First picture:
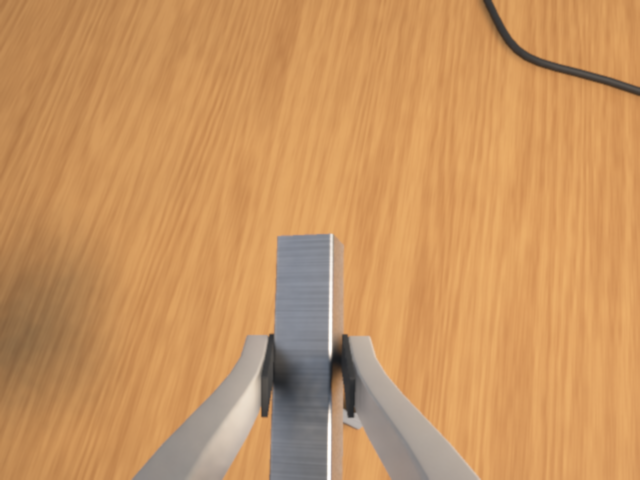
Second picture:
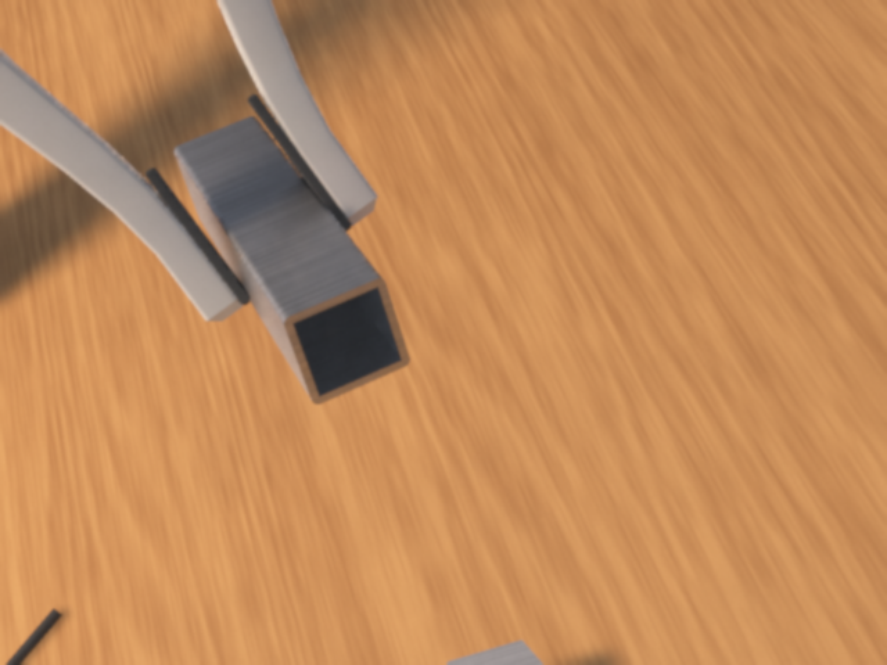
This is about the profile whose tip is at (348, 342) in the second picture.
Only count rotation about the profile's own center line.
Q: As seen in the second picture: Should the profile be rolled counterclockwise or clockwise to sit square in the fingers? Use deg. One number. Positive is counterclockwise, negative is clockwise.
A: 15

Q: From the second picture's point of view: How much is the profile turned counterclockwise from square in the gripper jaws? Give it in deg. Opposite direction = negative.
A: -15

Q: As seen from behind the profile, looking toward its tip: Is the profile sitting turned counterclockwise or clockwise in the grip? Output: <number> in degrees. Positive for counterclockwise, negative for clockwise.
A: 15

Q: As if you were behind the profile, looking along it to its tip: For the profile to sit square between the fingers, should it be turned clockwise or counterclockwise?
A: Clockwise
